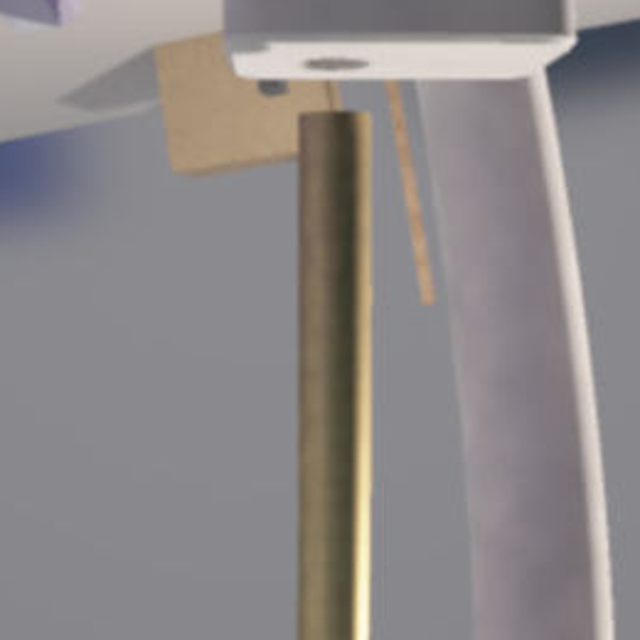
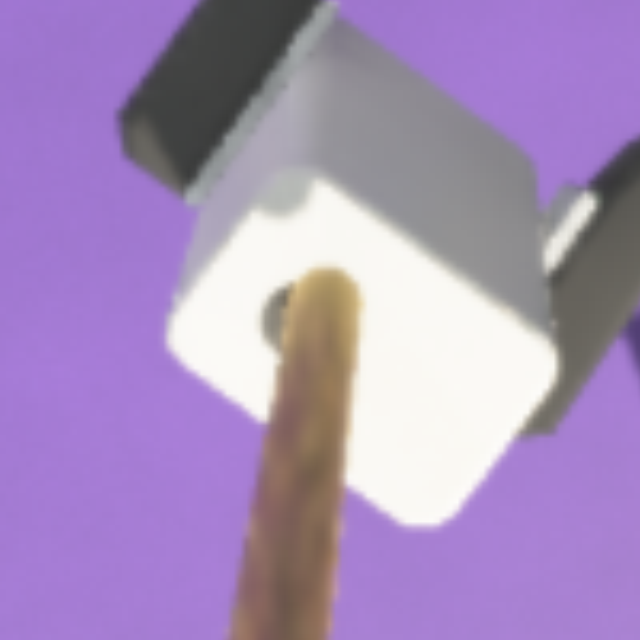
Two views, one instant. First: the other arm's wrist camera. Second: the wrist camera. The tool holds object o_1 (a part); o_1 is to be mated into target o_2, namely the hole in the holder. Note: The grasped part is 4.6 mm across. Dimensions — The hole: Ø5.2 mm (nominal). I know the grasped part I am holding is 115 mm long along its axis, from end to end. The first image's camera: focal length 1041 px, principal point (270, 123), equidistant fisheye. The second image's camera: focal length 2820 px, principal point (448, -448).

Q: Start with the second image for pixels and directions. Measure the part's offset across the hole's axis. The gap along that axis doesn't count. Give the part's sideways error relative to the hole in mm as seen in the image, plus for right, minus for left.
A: +1 mm
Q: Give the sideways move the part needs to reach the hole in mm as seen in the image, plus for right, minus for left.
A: -1 mm
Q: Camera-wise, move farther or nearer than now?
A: Farther
